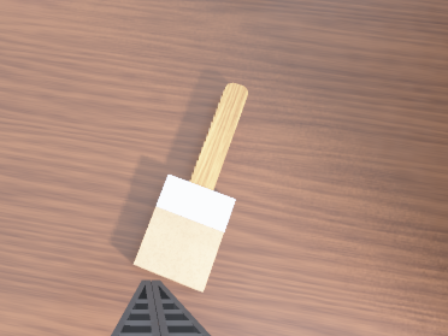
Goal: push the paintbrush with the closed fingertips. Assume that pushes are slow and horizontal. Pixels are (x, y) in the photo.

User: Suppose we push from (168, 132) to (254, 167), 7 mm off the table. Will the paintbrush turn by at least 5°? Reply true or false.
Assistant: true
